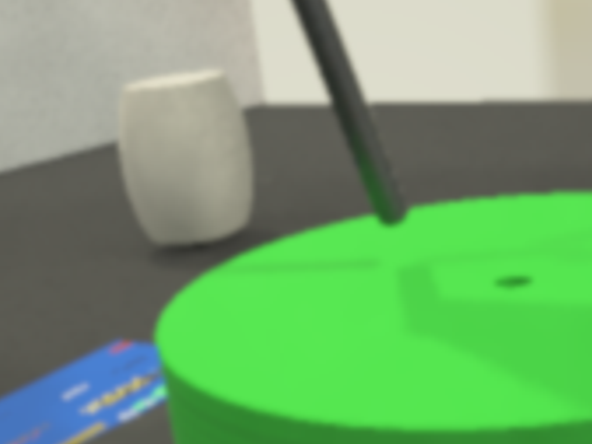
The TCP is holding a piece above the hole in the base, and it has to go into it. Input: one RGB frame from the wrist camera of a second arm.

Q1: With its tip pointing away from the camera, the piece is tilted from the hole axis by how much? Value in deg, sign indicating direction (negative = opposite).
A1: +3
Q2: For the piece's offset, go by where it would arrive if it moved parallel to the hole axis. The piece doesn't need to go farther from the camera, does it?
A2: No, it doesn't.
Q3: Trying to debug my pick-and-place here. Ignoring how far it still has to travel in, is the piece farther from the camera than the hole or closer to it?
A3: Farther
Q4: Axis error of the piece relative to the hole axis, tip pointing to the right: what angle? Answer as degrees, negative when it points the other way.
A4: +14
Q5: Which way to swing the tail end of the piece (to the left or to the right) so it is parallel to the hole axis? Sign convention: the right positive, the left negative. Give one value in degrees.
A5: +14
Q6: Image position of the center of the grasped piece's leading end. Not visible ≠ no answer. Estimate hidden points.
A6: (396, 222)
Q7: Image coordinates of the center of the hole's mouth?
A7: (513, 281)
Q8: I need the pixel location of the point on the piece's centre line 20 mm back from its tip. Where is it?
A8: (362, 138)
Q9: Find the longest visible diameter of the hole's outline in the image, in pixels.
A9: 38
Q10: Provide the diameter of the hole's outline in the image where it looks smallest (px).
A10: 12
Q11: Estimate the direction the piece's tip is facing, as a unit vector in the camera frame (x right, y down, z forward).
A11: [0.37, 0.87, 0.32]
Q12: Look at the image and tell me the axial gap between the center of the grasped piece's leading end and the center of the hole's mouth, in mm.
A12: 9.6
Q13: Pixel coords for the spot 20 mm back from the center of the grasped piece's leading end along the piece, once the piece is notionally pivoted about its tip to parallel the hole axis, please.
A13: (385, 131)
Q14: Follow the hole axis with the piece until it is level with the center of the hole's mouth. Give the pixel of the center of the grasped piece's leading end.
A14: (400, 264)
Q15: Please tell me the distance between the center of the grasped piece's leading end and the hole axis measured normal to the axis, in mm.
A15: 30.7
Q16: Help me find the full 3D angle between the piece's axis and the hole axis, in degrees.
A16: 15
